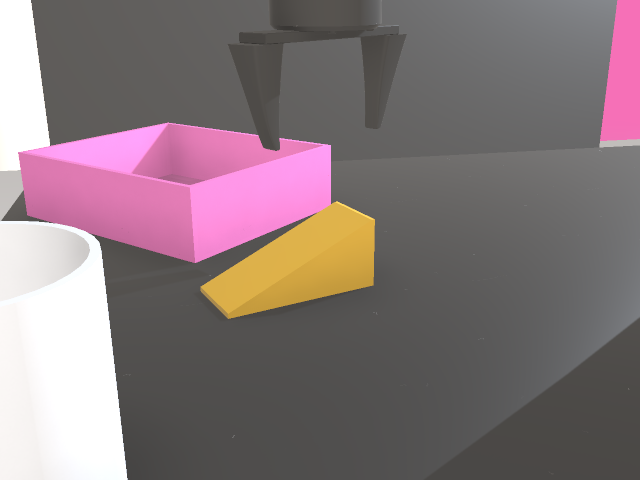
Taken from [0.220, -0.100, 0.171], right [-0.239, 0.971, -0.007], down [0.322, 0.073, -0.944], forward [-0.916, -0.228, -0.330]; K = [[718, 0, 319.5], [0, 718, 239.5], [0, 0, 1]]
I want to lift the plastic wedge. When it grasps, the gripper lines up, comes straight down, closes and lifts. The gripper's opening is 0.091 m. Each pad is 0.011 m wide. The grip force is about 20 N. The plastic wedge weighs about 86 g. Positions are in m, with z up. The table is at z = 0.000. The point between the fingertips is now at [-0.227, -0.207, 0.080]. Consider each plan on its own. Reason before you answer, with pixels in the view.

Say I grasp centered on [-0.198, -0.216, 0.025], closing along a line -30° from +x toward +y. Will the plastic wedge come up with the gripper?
Open fingertips: [248, 250] and [349, 216]
Their height above the table: 0.025 m
Way in: clear.
The fingers overlap it by 0.012 m from their tips.
They meet a corner or a slope.
That's too steep for friction to hold.
Answer: No

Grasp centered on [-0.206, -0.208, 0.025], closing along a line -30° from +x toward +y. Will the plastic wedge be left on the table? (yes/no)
Open fingertips: [264, 247] and [362, 214]
Their height above the table: 0.025 m
Way in: clear.
The fingers overlap it by 0.016 m from their tips.
They meet a corner or a slope.
That's too steep for friction to hold.
Answer: yes

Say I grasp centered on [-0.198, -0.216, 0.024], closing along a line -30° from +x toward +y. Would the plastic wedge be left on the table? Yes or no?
Open fingertips: [247, 250] and [348, 216]
Their height above the table: 0.024 m
Way in: clear.
The fingers overlap it by 0.011 m from their tips.
They meet a corner or a slope.
That's too steep for friction to hold.
Answer: Yes

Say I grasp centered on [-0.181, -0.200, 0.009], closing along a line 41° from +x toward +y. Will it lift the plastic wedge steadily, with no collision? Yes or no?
Open fingertips: [289, 244] and [356, 292]
Their height above the table: 0.009 m
Way in: clear.
The fingers overlap it by 0.026 m from their tips.
Width at the pads: 0.043 m
Once gripped, the pads press on it head-on.
Weight: about 86 g
Center of mass: [307, 262], 0.009 m horizontally from the middle of where it's gripped
The pads can hold that.
Answer: Yes

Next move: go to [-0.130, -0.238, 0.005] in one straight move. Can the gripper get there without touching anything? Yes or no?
Path of the gripper's tip: [325, 138] to [233, 300]
Height above the table: 0.080 m to 0.005 m
After 0.068 m, a finger hits the plastic wedge at [336, 201].
Answer: No
